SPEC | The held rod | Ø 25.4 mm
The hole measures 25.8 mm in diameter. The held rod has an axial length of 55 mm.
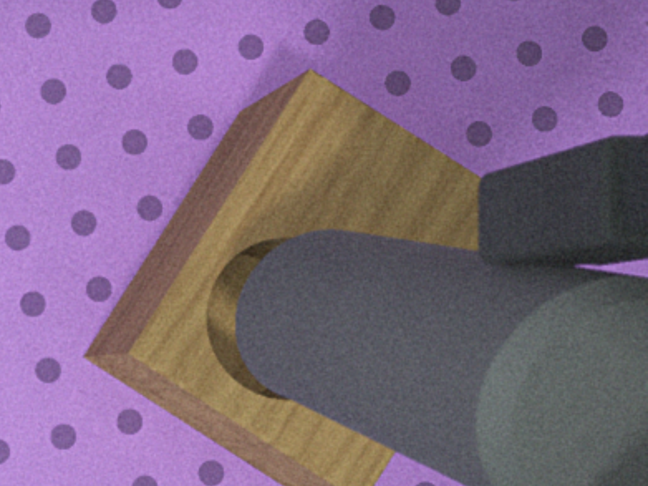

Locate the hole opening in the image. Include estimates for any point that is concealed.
(287, 318)

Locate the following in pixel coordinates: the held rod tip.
(313, 314)

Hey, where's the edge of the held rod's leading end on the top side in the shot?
(312, 242)

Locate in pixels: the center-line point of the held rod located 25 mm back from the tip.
(420, 348)

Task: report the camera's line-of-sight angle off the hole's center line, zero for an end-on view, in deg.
26.1

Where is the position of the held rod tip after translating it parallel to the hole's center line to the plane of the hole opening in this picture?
(281, 318)

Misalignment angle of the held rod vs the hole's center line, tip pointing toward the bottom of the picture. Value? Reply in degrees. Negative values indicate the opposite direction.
-13.6

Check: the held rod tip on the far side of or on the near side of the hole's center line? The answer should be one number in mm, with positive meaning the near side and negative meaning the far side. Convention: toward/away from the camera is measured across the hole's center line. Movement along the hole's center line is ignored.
0.9

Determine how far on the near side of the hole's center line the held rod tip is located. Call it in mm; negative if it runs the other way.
0.9

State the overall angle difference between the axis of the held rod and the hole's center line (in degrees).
13.6
